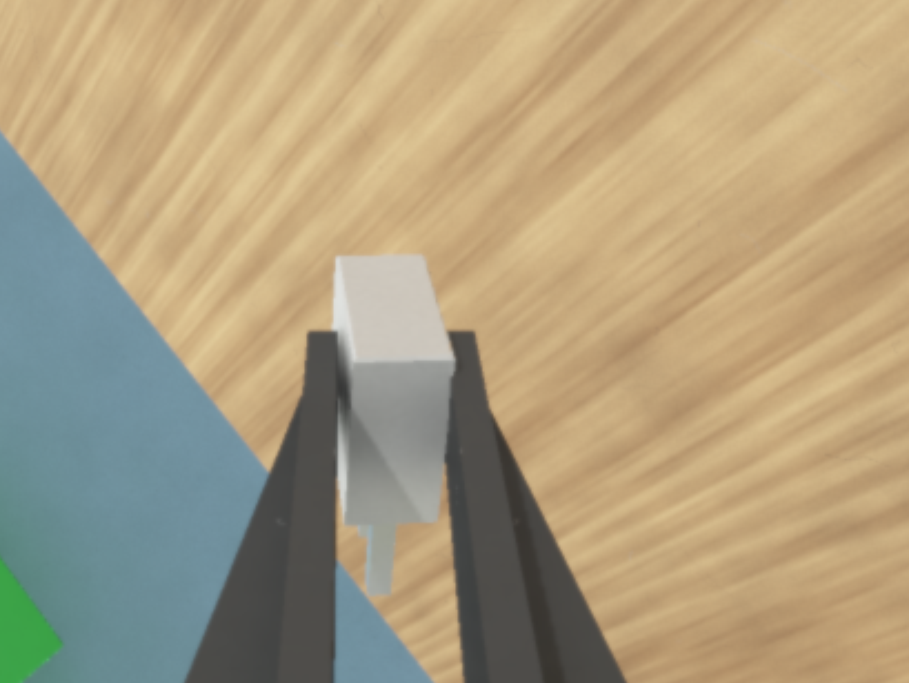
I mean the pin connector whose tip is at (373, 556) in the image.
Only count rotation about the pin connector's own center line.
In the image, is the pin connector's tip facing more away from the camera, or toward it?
away
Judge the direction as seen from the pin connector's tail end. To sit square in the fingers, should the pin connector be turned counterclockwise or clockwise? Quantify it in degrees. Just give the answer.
clockwise, 5.8°
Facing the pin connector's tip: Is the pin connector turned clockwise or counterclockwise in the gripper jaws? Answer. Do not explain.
clockwise
